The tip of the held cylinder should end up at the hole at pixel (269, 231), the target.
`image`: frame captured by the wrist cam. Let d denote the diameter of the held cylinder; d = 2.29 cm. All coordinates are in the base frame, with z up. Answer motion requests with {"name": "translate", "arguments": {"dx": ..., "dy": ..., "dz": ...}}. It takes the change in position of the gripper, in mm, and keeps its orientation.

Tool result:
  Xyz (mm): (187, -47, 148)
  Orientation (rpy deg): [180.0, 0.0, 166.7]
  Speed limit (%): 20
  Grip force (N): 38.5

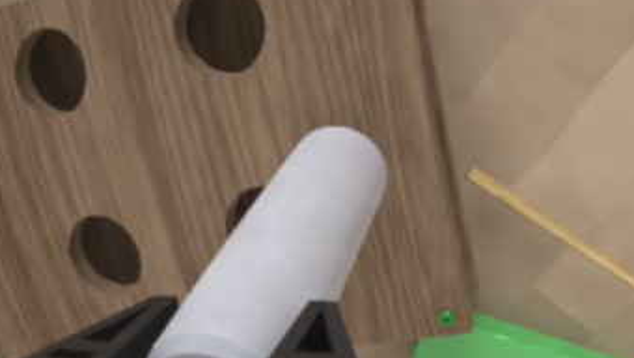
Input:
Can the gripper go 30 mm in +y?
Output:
{"name": "translate", "arguments": {"dx": 0, "dy": 30, "dz": 0}}
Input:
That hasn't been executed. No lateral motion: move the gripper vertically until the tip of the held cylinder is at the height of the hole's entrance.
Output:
{"name": "translate", "arguments": {"dx": 0, "dy": 0, "dz": -5}}
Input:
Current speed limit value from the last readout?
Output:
20%
